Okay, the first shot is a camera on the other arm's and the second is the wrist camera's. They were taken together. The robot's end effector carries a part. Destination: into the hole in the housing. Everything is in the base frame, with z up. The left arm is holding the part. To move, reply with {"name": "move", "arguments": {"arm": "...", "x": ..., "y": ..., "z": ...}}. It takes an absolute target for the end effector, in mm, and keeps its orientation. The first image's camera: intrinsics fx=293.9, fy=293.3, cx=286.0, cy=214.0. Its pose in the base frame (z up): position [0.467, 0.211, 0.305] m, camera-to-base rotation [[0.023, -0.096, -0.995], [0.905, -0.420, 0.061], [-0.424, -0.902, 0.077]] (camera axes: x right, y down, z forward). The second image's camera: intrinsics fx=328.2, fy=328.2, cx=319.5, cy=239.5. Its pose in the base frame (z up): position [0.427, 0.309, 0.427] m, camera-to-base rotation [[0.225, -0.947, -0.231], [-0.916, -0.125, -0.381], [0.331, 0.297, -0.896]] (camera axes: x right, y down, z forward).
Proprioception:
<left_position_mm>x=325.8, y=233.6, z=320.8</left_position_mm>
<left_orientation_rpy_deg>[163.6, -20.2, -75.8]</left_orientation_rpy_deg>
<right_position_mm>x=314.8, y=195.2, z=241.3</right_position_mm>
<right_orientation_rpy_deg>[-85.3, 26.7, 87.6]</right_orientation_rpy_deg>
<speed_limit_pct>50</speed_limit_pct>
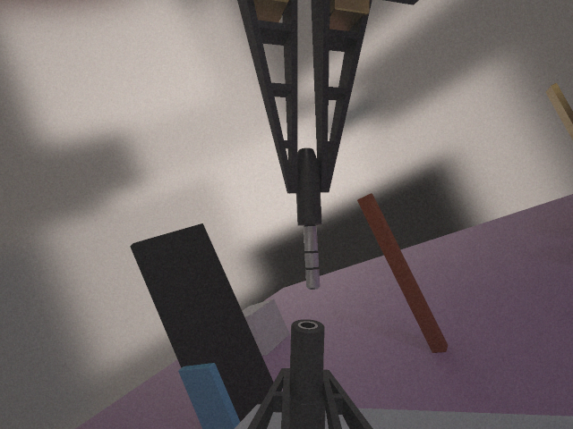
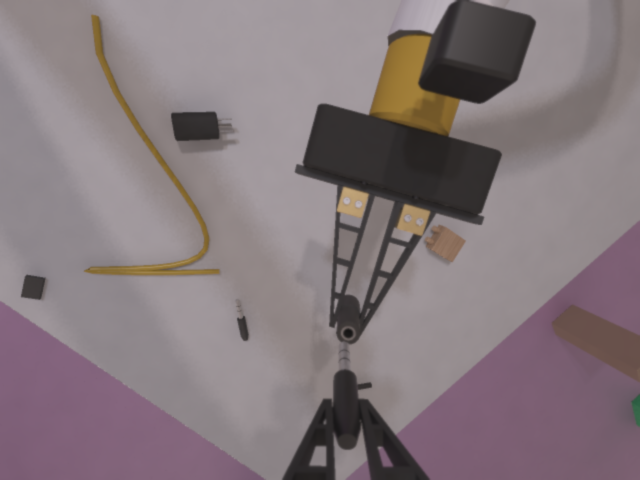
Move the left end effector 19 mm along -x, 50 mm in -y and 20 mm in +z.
{"name": "move", "arguments": {"arm": "left", "x": 306.8, "y": 183.6, "z": 340.8}}

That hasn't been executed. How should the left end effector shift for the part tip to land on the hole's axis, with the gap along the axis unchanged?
{"name": "move", "arguments": {"arm": "left", "x": 327.3, "y": 231.5, "z": 321.7}}
